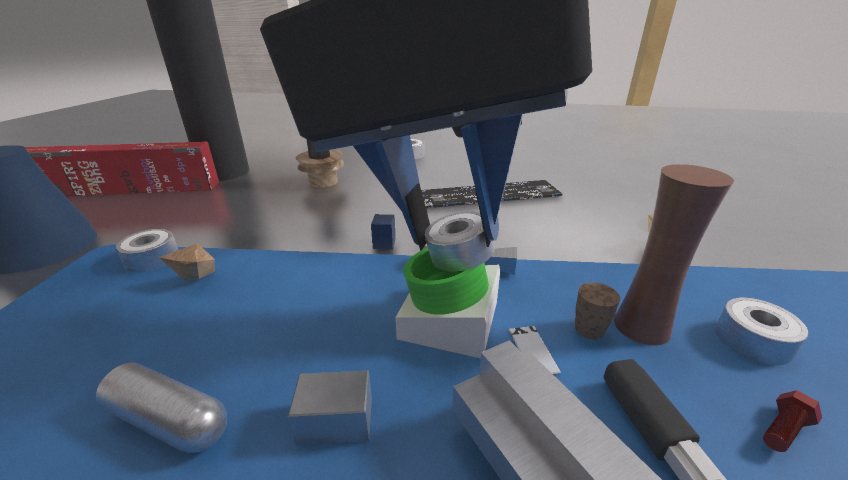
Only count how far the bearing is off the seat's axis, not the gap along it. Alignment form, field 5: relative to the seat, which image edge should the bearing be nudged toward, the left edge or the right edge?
Left edge
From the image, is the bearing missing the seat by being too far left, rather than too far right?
No
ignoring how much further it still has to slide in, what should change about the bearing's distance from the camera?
make it closer
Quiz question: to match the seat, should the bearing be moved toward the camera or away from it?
Toward it
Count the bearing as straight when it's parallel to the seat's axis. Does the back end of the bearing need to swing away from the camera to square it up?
Yes
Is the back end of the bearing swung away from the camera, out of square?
No
